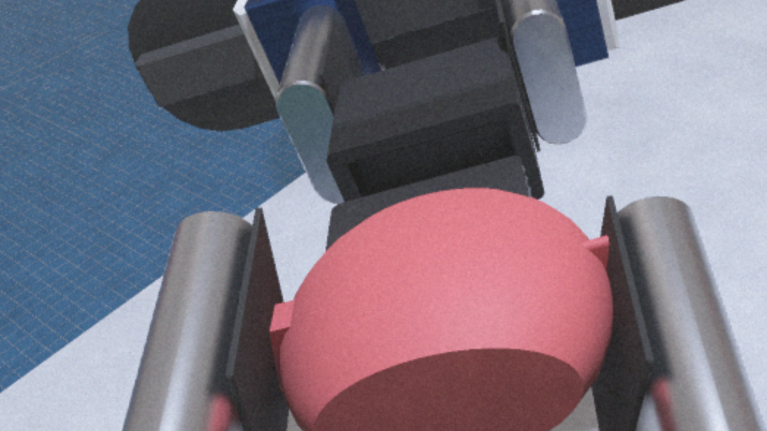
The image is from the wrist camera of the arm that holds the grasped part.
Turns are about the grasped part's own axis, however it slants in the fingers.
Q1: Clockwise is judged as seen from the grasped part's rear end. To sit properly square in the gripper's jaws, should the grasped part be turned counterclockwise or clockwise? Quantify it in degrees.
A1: Clockwise, 16°

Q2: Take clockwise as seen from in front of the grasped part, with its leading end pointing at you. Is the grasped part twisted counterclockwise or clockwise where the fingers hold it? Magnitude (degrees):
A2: Clockwise, 16°

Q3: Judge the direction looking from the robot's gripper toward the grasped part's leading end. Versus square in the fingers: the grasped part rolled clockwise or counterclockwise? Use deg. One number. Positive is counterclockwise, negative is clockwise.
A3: 16
